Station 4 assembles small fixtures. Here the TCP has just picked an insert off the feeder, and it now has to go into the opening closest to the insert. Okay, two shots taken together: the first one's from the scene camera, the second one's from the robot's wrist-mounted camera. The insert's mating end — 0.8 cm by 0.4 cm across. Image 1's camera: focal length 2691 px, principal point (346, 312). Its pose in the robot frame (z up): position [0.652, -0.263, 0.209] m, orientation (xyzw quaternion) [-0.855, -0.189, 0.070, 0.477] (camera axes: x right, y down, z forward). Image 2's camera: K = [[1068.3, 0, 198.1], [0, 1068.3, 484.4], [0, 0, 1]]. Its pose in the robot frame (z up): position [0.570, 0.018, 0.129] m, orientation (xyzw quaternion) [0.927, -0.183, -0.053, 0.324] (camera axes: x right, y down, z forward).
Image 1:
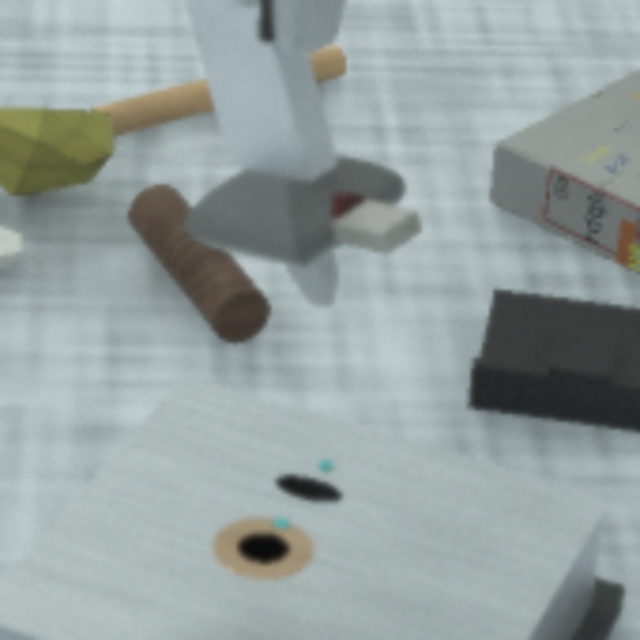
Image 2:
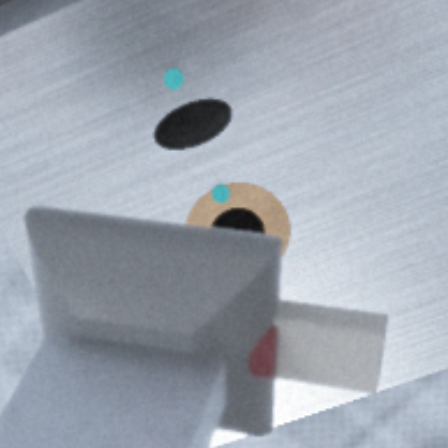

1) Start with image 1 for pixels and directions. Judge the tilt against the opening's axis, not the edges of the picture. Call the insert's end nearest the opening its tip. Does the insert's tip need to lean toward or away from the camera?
It needs to lean away from the camera.

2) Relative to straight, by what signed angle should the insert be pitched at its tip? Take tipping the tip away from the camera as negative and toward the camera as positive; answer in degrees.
-5°

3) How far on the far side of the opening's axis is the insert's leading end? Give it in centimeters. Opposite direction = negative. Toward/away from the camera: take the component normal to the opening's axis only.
0.00

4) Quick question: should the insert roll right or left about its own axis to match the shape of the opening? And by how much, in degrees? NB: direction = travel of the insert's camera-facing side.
right, 22°

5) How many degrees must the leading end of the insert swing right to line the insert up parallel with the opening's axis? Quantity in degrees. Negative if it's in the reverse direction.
-17
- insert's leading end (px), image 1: (321, 302)
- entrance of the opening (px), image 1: (308, 489)
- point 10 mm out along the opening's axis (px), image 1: (313, 420)
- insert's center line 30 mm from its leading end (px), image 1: (256, 64)
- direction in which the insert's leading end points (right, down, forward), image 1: [0.23, 0.87, 0.44]
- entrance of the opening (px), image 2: (192, 124)
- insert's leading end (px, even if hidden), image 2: (198, 236)
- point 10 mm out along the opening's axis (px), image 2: (194, 161)
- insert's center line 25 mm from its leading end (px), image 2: (106, 435)
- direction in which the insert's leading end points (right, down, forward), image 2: [0.25, -0.70, 0.67]
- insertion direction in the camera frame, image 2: [-0.02, -0.62, 0.79]
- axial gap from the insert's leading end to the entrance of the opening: 2.65 cm
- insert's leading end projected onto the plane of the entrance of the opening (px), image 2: (193, 124)
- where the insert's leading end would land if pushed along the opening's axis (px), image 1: (308, 489)

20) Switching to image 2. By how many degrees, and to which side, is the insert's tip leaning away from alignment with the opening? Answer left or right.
16 degrees, right

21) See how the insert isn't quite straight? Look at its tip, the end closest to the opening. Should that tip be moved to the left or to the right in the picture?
Left
